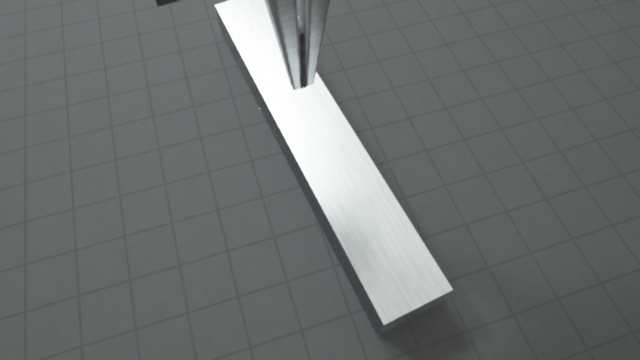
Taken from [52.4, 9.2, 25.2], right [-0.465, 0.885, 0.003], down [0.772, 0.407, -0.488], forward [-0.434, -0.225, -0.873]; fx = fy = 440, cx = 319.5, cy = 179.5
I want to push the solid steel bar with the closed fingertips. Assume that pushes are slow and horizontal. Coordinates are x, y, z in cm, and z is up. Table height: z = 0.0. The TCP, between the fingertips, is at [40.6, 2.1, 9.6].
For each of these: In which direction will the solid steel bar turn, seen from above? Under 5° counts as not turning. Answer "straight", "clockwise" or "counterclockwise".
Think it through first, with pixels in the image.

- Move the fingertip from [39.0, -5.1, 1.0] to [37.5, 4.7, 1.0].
Center of mass: [311, 133]
Path: [225, 115] to [363, 155]
Looking along the push, its line passes 0.2 cm right of the center of mass.
That leaves almost no lever to turn it.
Answer: straight
